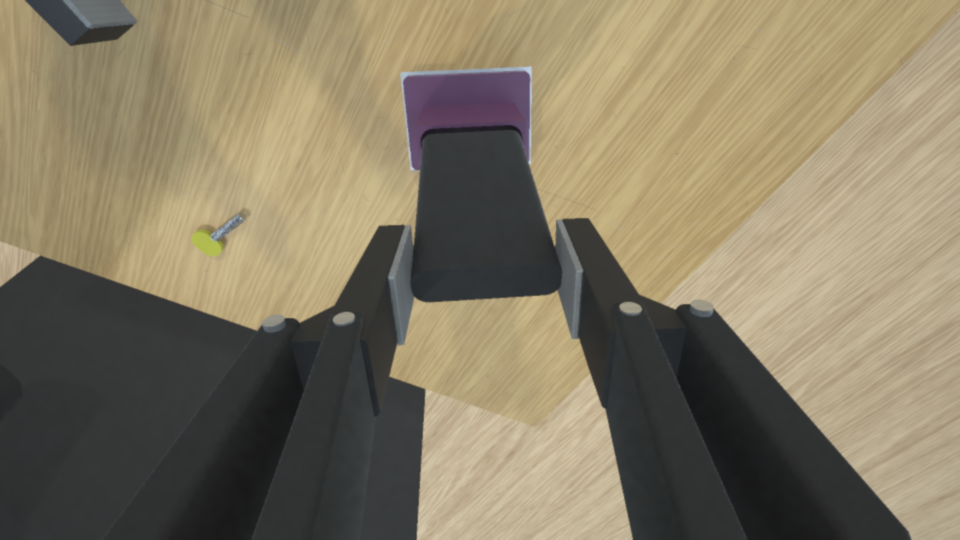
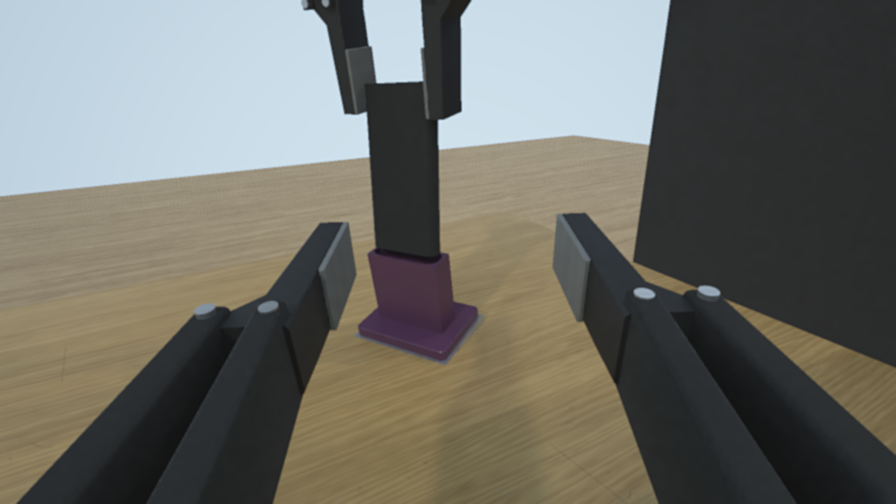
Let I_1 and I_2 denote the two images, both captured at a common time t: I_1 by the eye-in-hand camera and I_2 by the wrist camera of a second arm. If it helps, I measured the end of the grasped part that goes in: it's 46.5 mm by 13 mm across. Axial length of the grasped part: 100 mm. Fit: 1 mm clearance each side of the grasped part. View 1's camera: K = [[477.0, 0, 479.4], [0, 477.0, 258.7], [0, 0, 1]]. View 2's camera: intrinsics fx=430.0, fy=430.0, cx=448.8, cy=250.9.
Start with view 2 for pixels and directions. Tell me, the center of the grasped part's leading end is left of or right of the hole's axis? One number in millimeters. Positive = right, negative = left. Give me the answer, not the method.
0.2

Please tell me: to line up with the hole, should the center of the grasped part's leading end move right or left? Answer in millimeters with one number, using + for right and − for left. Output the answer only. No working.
-0.2

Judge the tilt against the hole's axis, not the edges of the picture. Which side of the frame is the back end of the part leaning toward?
Right

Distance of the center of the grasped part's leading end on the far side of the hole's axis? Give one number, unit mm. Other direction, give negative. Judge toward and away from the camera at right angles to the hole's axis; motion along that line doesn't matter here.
0.3

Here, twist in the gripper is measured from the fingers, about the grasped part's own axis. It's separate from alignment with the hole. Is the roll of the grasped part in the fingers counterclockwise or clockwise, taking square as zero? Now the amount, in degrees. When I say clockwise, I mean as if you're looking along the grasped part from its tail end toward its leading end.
0 degrees

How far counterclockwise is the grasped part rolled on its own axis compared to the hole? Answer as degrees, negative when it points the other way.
0

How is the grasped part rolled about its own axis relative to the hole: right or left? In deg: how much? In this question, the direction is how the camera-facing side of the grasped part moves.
0 degrees

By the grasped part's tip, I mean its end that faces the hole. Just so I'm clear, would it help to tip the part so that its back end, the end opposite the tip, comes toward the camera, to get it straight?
Yes

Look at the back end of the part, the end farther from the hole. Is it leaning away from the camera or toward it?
Away
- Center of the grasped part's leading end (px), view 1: [471, 145]
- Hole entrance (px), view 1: [471, 142]
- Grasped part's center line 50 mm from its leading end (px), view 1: [477, 199]
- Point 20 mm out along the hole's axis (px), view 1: [472, 153]
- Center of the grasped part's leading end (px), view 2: [407, 249]
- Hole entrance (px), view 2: [407, 253]
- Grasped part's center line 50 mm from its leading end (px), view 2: [403, 170]
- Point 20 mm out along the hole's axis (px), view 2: [403, 225]
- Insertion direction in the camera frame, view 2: [0.09, 0.88, 0.47]
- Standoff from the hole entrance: 3.1 mm
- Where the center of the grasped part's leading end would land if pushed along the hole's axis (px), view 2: [407, 253]
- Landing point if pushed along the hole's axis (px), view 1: [471, 143]
